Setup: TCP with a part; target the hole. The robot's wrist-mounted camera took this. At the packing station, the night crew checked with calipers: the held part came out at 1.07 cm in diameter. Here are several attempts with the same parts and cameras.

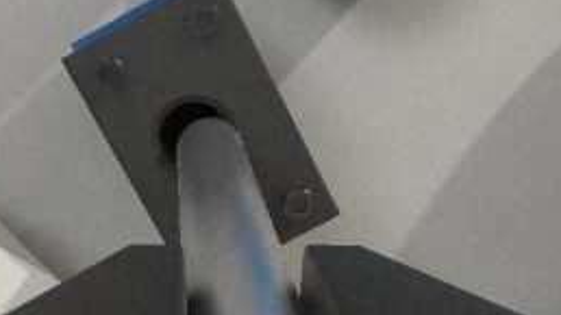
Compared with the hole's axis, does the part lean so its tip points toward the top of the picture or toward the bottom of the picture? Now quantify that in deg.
4.0 degrees up
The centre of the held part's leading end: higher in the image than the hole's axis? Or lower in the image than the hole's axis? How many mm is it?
1.8 mm lower
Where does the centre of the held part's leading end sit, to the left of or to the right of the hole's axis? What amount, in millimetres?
2.4 mm right
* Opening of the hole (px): (194, 138)

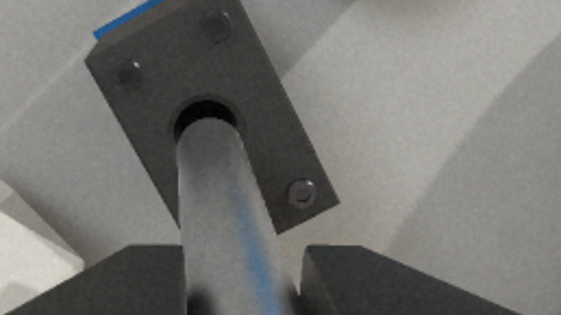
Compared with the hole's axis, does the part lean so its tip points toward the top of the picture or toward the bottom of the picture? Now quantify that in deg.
0.0 degrees
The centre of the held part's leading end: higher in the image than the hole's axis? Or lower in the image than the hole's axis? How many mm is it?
0.0 mm
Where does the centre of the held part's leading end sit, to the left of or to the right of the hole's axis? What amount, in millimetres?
0.0 mm
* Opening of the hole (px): (206, 134)

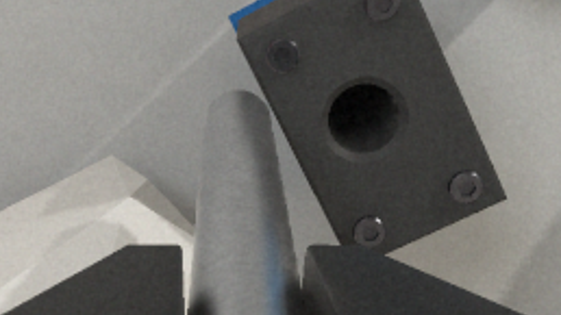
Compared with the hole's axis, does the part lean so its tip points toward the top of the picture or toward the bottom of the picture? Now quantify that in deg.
4.7 degrees up
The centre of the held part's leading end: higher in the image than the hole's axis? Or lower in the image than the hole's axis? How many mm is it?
0.3 mm higher
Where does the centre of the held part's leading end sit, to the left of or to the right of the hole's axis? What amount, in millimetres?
20.7 mm left
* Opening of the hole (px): (364, 120)

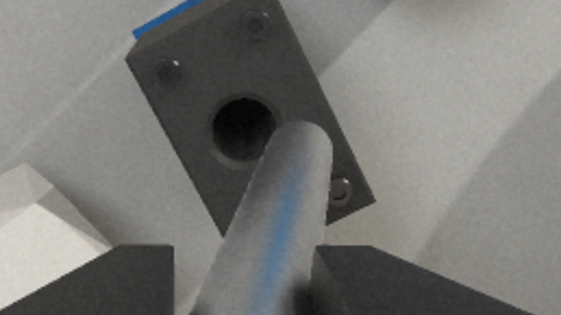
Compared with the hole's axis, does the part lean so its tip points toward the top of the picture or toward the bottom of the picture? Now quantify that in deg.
0.1 degrees down
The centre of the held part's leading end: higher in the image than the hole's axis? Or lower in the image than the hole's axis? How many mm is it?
0.1 mm lower
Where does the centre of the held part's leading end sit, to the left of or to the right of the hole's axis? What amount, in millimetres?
8.1 mm right
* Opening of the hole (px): (244, 131)

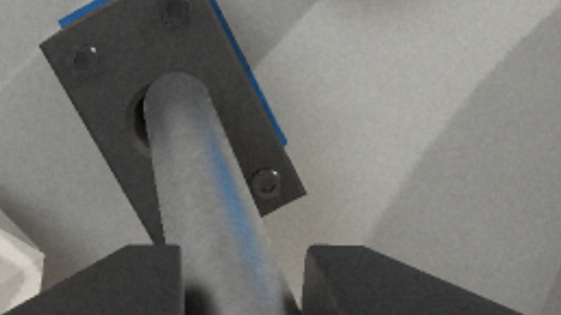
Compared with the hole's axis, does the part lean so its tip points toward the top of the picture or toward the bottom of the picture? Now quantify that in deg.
7.2 degrees up
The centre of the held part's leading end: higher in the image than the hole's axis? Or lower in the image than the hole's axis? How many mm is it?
4.3 mm higher
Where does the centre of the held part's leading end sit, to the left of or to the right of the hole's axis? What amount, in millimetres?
1.6 mm right
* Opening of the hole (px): (167, 121)

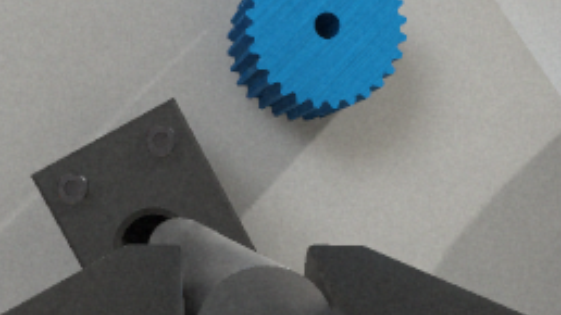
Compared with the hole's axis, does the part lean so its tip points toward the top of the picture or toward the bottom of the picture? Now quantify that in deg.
0.5 degrees down
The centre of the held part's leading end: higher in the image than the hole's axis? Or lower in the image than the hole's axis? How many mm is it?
0.4 mm higher
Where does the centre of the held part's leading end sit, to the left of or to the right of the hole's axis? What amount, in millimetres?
4.5 mm right
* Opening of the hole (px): (153, 248)
